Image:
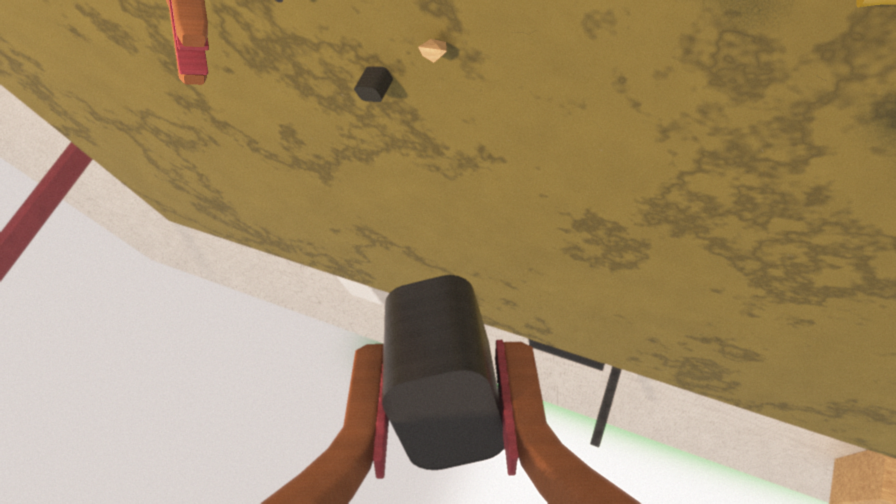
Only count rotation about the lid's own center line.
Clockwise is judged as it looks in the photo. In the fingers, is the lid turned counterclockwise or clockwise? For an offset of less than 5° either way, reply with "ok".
Counterclockwise
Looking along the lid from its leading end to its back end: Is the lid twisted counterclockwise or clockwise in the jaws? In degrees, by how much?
Clockwise, 14°
